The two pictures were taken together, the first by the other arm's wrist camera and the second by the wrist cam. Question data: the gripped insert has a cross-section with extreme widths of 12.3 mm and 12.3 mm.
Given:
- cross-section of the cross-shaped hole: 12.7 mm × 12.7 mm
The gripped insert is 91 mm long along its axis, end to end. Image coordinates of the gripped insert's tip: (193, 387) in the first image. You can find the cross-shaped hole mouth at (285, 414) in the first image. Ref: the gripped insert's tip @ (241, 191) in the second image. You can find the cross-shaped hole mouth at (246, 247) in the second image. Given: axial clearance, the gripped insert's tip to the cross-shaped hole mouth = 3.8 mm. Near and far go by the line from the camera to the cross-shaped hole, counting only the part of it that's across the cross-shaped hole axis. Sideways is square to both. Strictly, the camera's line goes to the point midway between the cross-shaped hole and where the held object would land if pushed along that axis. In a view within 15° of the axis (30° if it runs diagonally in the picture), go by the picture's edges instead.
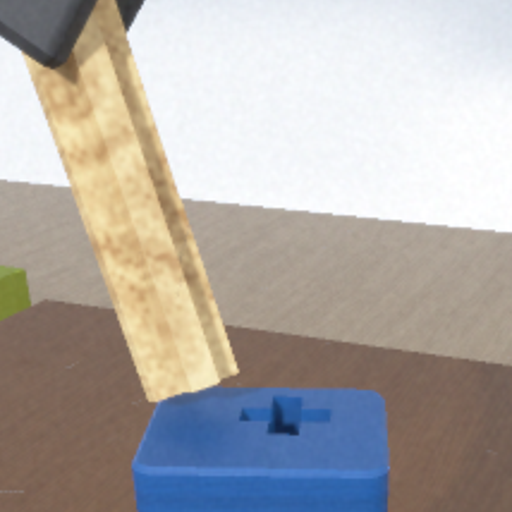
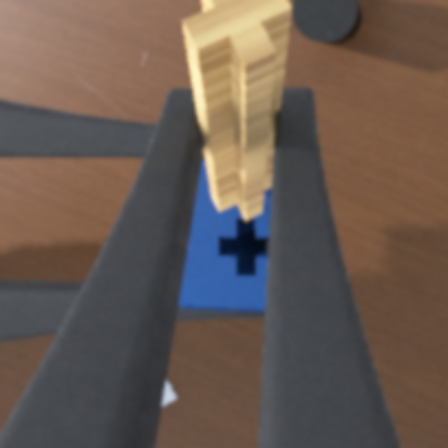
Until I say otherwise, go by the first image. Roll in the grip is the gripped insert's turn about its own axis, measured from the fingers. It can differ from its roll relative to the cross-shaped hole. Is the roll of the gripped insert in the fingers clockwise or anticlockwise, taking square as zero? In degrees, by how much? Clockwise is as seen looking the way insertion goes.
anticlockwise, 27°
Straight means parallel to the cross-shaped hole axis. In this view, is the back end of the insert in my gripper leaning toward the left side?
Yes
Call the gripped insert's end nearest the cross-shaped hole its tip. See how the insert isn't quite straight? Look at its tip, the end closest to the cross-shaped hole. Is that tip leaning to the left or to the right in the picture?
Right
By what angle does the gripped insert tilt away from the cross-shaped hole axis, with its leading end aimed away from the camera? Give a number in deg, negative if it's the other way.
-17
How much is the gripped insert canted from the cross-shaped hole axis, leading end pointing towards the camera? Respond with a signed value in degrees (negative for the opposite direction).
17
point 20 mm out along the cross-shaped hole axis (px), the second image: (220, 261)
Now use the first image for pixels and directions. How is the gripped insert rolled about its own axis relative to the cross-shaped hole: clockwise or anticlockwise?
anticlockwise
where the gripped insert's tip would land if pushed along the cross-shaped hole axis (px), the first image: (195, 413)
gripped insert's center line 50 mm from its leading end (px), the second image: (239, 120)
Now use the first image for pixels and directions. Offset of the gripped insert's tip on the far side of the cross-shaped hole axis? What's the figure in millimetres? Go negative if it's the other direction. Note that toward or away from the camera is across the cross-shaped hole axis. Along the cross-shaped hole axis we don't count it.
1.6
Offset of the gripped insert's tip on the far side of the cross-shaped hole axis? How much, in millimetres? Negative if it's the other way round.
1.6
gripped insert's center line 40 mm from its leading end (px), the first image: (86, 79)
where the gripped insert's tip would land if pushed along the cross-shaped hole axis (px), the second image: (246, 190)
